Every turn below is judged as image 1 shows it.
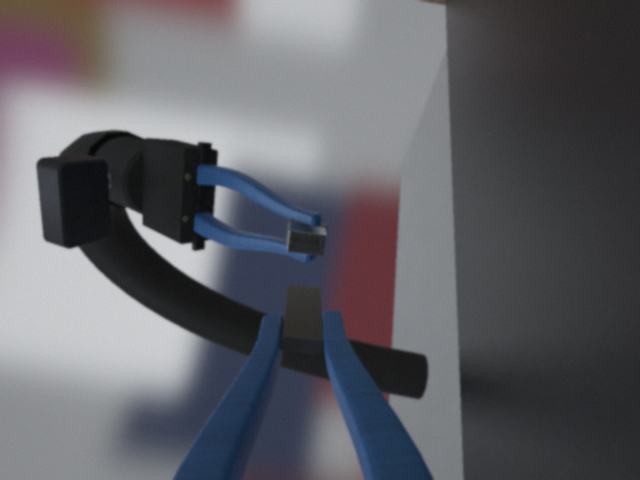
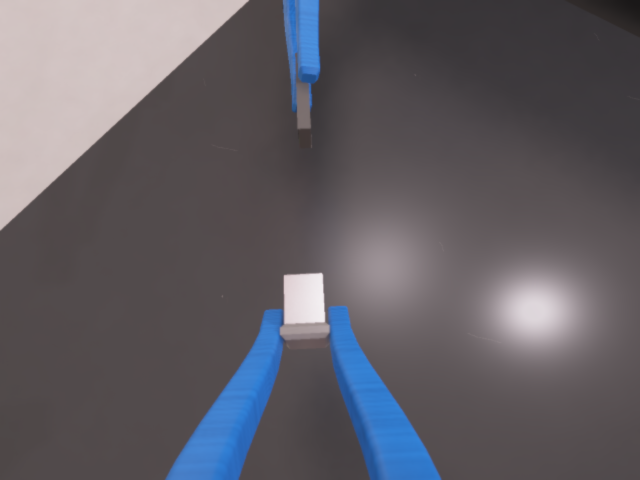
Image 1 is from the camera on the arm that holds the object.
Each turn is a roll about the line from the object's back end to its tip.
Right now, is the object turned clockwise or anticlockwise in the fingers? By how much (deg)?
12° clockwise

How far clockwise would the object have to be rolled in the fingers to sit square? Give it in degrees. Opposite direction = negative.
-12
